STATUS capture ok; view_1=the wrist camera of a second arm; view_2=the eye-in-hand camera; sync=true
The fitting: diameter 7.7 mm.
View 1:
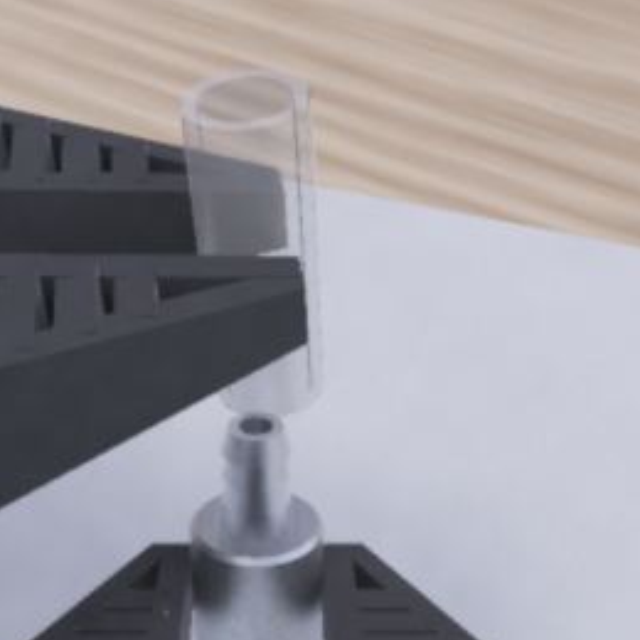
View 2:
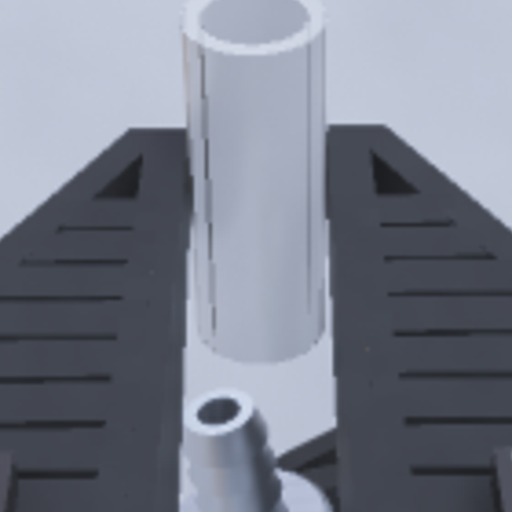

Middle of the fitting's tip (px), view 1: (255, 425)
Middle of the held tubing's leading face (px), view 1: (270, 385)
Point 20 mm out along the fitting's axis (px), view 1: (254, 244)
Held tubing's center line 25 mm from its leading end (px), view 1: (249, 148)
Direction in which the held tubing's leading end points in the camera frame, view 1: [0.07, 0.69, 0.72]
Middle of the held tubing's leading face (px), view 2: (260, 323)
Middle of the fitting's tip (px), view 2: (218, 411)
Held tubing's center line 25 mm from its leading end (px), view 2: (254, 66)
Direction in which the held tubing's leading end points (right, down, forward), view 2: [0.03, 0.84, 0.55]
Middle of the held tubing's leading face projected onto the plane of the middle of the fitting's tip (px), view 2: (277, 394)
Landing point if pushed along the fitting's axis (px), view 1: (270, 450)
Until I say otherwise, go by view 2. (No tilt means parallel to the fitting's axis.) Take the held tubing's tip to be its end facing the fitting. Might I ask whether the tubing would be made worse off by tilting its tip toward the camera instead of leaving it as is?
No
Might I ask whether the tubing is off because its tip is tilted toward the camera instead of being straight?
No
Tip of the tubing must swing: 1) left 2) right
2
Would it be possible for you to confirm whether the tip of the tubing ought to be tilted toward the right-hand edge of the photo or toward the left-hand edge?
It ought to be tilted toward the right-hand edge.
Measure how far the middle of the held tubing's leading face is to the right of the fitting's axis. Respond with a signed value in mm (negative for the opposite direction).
5.1
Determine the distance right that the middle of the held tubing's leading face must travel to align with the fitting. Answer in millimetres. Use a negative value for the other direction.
-5.1
